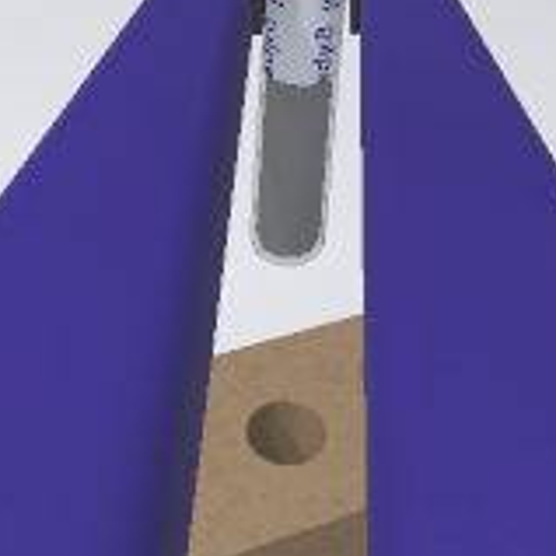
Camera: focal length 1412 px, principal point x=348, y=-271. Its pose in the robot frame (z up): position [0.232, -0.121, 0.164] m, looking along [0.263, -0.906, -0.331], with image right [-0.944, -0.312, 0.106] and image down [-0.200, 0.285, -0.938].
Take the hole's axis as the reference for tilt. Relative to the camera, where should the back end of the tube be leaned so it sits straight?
Toward the camera

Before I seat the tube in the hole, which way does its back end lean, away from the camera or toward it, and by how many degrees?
Away from the camera, by 2 degrees.

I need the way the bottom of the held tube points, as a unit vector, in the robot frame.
[-0.04, 0.02, -1.00]

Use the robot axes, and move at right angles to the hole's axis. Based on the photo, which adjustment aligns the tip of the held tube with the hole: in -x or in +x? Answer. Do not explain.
-x

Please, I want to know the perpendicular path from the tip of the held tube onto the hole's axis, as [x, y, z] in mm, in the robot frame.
[-1.7, -2.9, 0.0]

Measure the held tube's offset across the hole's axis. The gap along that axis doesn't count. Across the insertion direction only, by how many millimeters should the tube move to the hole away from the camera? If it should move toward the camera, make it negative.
+2.3 mm

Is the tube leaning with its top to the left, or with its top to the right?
Top to the left

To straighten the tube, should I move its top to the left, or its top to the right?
Top to the right
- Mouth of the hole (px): x=286, y=432
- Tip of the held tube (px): x=287, y=244
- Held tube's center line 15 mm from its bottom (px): x=295, y=129
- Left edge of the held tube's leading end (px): x=253, y=241
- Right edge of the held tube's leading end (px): x=320, y=247
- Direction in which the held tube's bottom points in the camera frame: [-0.07, 0.95, 0.30]
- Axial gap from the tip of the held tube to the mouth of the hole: 29.4 mm
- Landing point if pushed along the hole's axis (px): x=264, y=445
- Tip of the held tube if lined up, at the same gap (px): x=309, y=233
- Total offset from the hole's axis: 3.4 mm
